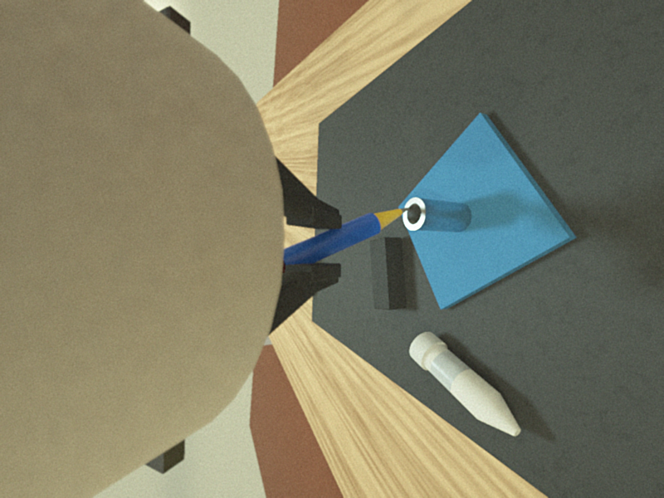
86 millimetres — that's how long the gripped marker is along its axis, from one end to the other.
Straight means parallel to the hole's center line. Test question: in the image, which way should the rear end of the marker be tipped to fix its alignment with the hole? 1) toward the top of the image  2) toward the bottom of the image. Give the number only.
1

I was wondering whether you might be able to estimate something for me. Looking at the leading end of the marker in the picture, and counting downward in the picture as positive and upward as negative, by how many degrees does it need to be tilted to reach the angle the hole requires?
+23°

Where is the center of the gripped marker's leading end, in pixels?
[408, 208]

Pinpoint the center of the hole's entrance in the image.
[413, 213]

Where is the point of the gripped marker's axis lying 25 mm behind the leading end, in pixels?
[373, 223]

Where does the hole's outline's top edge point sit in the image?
[415, 203]

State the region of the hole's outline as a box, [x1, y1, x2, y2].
[406, 203, 421, 224]

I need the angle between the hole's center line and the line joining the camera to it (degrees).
49

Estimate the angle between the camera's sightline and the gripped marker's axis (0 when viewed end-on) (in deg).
51

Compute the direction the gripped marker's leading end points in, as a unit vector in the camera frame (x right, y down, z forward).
[0.84, -0.38, 0.39]

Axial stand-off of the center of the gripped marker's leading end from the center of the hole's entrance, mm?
3.3 mm

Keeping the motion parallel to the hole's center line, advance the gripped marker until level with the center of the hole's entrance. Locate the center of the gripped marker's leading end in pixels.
[413, 208]

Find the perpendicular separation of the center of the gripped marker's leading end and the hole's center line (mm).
3.1
